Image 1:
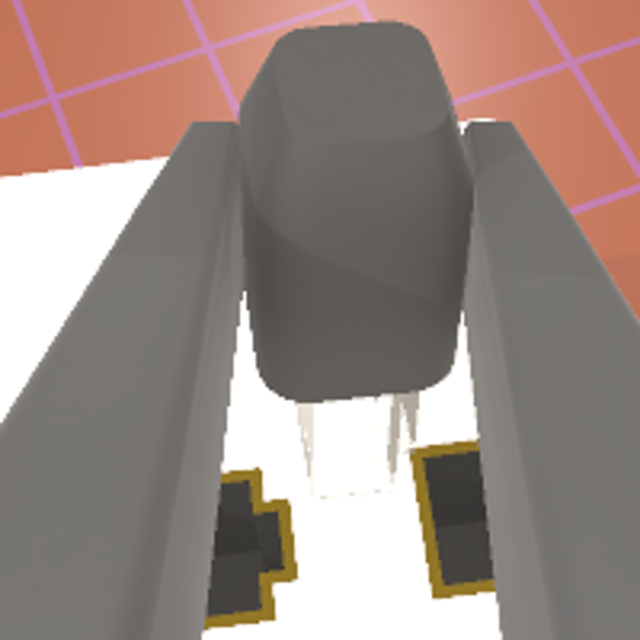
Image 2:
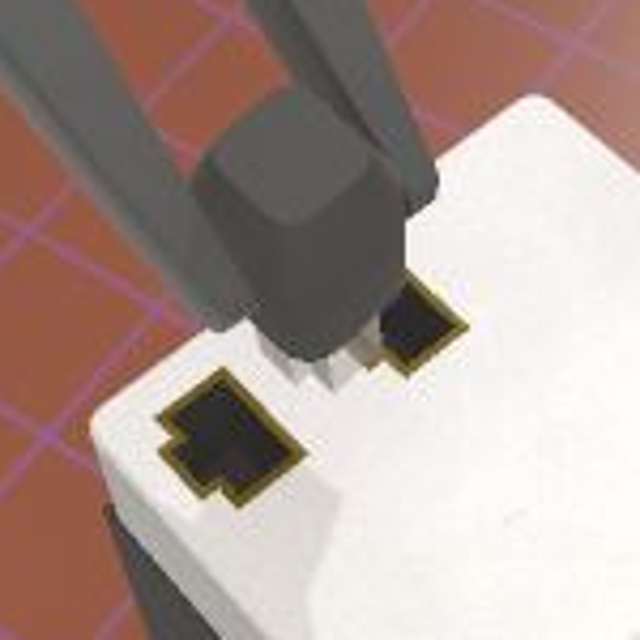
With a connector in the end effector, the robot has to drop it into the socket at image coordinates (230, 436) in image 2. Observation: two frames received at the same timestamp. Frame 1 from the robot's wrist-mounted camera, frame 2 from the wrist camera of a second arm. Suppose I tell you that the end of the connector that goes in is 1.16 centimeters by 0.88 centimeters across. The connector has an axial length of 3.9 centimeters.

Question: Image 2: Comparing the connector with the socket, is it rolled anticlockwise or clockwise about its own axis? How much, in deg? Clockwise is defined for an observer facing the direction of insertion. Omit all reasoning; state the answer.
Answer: 2° anticlockwise
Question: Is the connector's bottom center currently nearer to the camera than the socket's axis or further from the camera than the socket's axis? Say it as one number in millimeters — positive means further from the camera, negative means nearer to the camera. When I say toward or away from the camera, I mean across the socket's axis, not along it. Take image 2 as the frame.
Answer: 2.9
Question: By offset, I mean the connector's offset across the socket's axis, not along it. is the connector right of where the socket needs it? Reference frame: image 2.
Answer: yes
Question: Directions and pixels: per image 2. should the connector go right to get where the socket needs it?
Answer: no
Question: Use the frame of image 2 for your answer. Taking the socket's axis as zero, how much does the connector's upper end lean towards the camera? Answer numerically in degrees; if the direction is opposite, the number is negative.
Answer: 9
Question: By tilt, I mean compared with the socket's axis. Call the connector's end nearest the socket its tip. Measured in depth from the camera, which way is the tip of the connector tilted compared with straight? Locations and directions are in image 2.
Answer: Away from the camera
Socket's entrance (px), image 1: (473, 515)
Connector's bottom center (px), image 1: (341, 437)
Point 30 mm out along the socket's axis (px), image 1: (481, 335)
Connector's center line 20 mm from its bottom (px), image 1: (349, 275)
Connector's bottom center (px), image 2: (318, 334)
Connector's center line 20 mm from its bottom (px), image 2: (305, 250)
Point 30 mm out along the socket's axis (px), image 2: (195, 278)
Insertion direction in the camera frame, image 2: [0.04, 0.61, 0.79]
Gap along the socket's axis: 11.9 mm
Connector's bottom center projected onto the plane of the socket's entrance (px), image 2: (326, 393)
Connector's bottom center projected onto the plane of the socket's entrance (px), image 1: (348, 501)
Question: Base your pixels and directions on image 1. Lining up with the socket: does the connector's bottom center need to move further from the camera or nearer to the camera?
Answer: Nearer
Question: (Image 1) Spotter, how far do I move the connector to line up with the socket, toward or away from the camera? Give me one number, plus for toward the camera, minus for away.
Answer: +1.6 mm
